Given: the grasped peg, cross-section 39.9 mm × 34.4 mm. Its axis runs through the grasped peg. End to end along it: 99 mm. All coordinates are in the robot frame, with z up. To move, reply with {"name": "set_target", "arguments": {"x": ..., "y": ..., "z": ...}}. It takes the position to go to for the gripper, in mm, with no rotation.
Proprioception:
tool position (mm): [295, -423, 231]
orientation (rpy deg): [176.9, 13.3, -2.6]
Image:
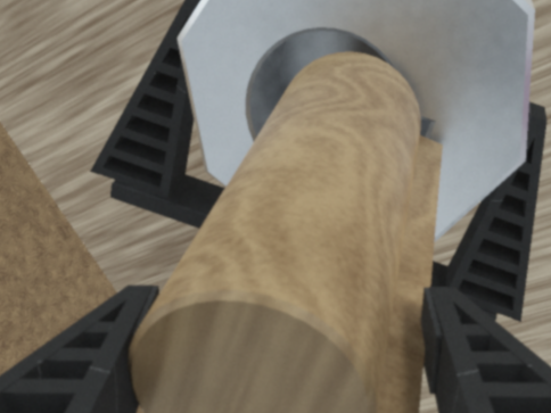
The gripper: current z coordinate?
231
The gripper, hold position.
{"name": "set_target", "arguments": {"x": 295, "y": -423, "z": 231}}
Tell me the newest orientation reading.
[176.9, 13.3, -2.6]
